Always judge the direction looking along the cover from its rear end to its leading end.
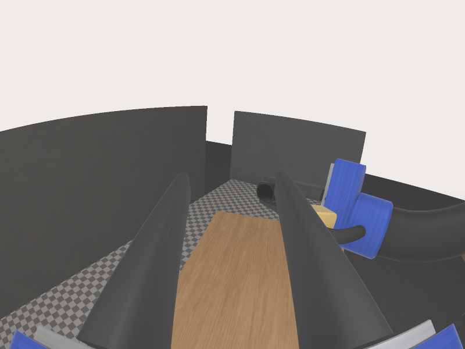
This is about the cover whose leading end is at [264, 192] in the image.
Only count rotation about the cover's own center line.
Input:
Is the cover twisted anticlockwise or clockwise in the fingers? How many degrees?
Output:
1 degree anticlockwise

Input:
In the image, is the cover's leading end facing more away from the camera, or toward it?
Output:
toward
